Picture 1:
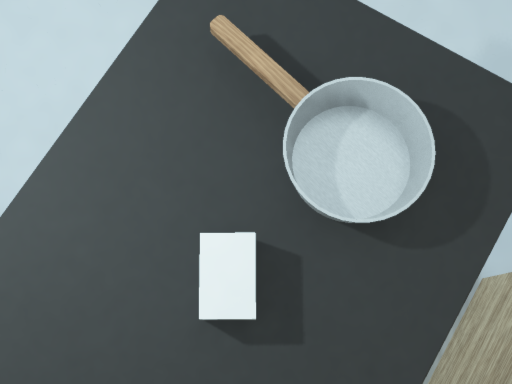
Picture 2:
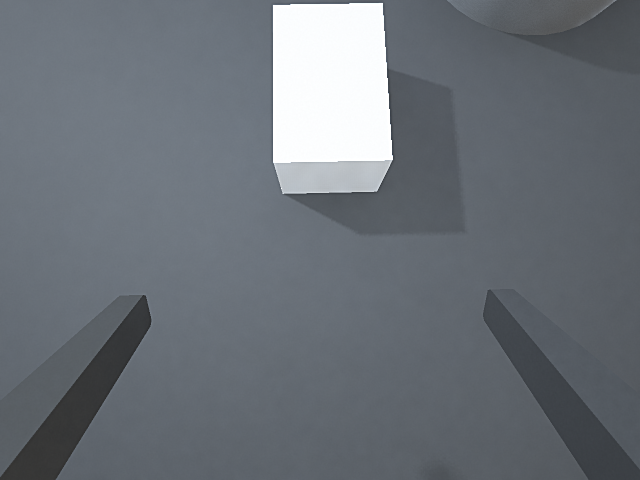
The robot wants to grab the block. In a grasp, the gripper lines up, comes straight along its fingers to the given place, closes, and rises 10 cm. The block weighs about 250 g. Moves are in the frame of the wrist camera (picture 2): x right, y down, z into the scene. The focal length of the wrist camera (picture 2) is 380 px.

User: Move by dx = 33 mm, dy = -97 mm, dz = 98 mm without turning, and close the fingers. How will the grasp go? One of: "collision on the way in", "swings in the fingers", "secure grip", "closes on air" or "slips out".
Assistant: collision on the way in

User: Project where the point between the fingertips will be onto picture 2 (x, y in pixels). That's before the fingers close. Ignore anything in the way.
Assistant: [378, 103]
